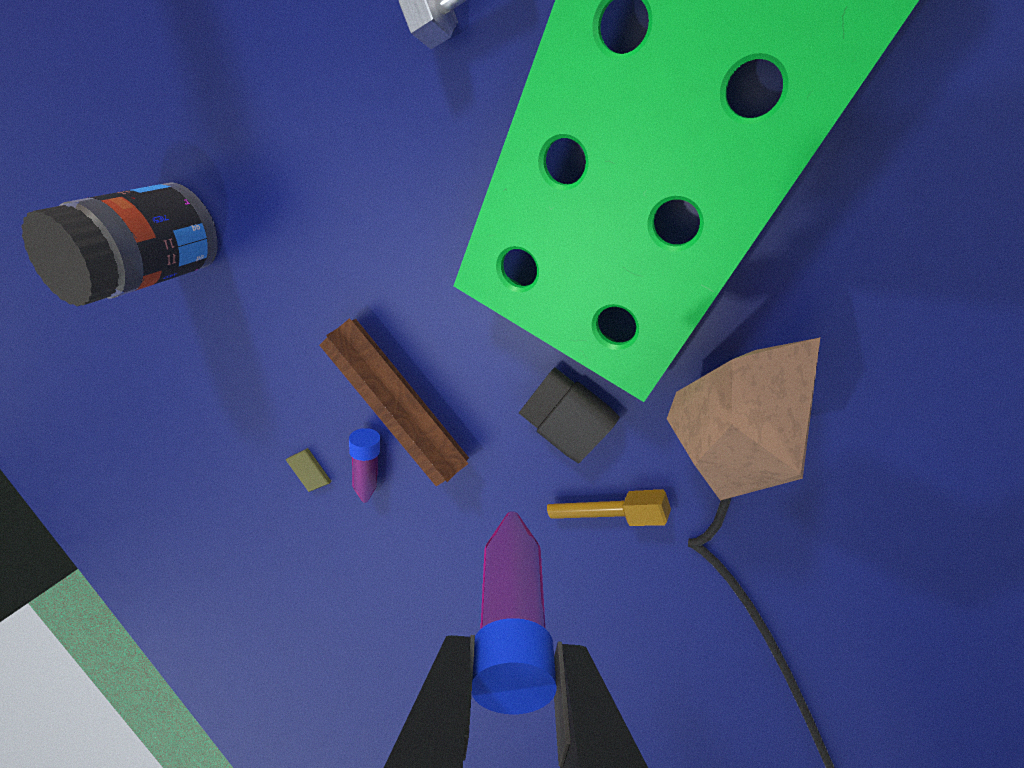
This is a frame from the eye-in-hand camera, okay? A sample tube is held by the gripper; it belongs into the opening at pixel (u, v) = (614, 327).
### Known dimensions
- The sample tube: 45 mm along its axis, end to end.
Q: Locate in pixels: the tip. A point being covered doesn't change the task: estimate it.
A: (512, 516)

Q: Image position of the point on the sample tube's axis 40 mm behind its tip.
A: (513, 665)

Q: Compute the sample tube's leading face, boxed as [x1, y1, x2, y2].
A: [505, 511, 518, 521]

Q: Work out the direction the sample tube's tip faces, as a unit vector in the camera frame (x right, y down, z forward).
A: [0.00, -0.50, 0.87]

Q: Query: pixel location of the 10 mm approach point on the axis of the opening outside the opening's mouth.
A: (606, 338)

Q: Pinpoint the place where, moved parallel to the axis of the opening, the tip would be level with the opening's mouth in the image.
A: (608, 373)

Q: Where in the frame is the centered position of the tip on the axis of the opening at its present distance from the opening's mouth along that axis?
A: (516, 457)

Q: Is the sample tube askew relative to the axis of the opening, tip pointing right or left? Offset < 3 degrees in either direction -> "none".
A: Left

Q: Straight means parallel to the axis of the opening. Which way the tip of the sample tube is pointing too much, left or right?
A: It points too much to the left.

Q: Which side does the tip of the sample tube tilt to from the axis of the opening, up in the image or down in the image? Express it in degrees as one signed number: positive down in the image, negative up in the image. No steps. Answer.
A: -1

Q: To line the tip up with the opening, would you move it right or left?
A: Right

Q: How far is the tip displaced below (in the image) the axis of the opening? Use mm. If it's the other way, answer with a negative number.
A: 18

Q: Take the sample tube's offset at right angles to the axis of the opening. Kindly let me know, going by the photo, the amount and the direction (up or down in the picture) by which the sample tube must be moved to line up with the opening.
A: Up, 18 mm

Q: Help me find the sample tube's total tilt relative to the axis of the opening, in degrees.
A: 25 degrees
